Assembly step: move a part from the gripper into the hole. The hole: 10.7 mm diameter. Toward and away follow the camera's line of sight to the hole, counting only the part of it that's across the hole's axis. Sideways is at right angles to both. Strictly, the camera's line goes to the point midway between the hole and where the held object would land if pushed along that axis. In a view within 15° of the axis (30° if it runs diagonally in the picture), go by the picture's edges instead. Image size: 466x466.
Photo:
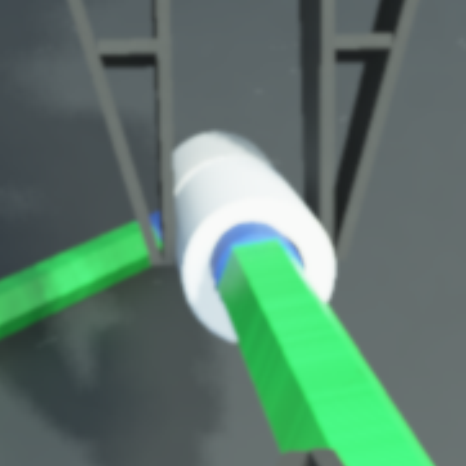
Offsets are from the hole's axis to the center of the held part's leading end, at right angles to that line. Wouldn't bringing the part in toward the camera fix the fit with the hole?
No
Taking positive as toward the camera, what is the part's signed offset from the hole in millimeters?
+2.2 mm
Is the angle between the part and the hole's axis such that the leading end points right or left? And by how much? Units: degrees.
0°
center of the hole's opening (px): (259, 273)
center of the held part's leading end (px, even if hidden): (250, 259)
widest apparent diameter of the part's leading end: 67 px
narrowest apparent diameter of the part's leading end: 64 px
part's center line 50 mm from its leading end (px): (327, 407)
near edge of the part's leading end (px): (235, 230)
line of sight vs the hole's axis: 15°
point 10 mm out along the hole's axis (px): (271, 296)
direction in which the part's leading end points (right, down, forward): [-0.10, -0.36, 0.93]
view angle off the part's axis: 15°
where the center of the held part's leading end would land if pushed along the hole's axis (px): (249, 257)
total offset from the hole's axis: 2.2 mm
